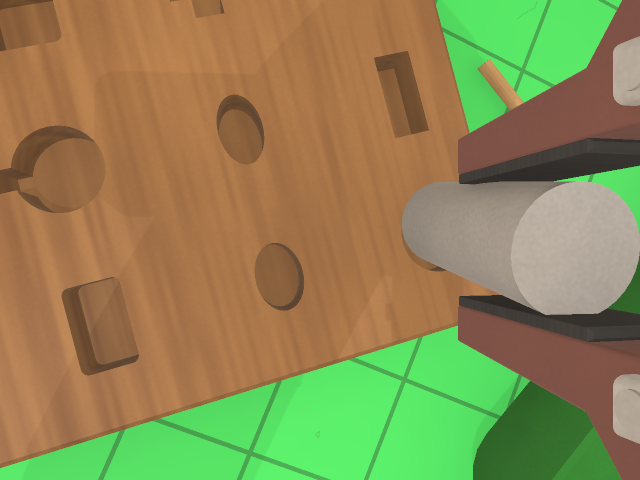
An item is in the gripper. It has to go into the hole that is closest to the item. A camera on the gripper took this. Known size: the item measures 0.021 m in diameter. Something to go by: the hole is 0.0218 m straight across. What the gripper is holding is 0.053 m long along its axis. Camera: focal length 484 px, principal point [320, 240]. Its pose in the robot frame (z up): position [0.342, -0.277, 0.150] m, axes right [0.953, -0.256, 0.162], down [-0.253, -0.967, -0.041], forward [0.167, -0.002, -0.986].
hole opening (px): [438, 233]
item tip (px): [441, 222]
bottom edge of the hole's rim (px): [444, 270]
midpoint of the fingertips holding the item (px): [494, 240]
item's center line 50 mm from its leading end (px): [563, 249]
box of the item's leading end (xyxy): [401, 182, 479, 262]
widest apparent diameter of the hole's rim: 76 px
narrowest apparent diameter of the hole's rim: 72 px
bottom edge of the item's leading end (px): [445, 262]
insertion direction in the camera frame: [-0.16, 0.04, 0.99]
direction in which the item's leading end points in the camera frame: [-0.14, -0.12, 0.98]
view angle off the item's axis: 22°
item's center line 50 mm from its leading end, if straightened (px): [572, 198]
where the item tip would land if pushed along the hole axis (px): [422, 226]

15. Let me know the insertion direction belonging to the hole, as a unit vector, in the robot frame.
[0.00, 0.00, -1.00]

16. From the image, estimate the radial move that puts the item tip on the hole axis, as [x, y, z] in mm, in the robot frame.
[4.0, -3.1, 0.0]

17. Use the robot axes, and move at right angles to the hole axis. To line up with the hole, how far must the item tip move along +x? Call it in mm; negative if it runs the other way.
4.0

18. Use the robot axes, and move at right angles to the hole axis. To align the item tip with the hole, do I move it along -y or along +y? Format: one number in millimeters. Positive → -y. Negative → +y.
3.1

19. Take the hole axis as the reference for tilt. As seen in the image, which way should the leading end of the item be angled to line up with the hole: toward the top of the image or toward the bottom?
bottom

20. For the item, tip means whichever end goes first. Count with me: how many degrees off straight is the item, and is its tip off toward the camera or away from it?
3 degrees, away from the camera.

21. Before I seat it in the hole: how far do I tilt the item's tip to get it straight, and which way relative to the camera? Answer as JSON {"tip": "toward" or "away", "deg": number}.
{"tip": "toward", "deg": 3}

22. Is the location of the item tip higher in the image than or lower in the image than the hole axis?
higher

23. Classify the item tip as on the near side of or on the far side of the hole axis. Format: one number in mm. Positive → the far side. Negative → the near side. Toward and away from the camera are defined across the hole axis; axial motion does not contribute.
-4.3

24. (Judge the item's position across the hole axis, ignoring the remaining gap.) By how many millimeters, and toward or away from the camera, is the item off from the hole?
4.3 mm toward the camera.
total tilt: 9°
